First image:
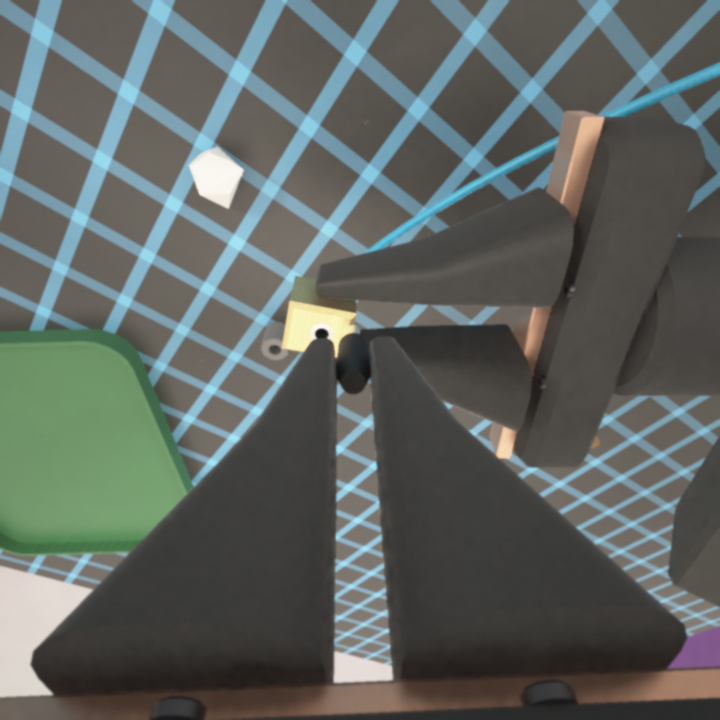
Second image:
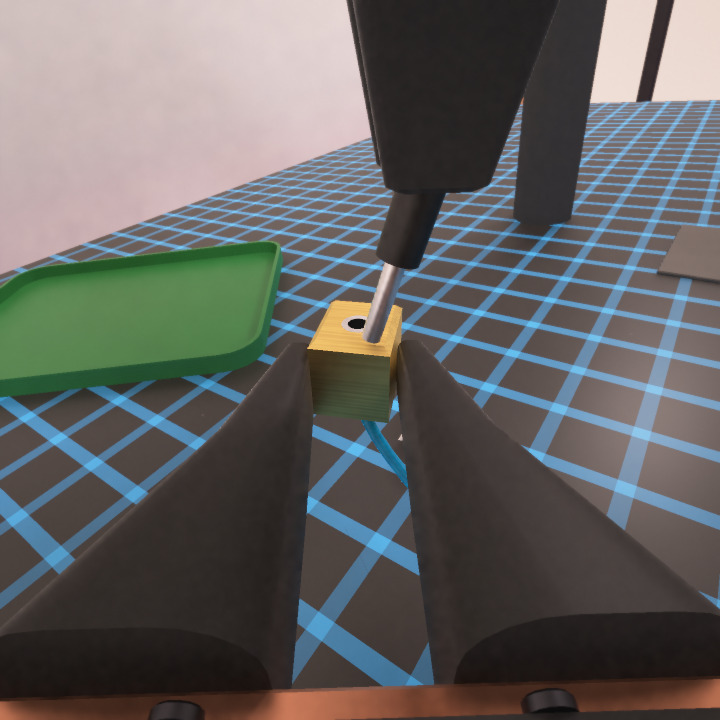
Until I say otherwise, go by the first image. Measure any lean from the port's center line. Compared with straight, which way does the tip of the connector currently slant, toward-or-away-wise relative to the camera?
Away from the camera
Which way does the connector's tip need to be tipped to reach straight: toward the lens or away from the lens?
Toward the lens, by 16°.
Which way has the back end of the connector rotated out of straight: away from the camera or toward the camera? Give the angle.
Toward the camera, 16°
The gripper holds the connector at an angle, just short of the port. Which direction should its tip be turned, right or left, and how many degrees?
Left, 2 degrees
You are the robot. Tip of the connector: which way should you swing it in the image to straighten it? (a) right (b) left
b
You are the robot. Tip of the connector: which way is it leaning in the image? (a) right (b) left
a
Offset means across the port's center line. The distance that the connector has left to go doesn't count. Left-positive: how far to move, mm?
9.9 mm
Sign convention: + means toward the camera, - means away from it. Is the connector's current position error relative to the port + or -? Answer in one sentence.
The error is +.
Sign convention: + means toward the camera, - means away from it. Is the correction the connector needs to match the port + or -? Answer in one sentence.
The correction is -.
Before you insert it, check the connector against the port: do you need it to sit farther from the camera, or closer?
Farther
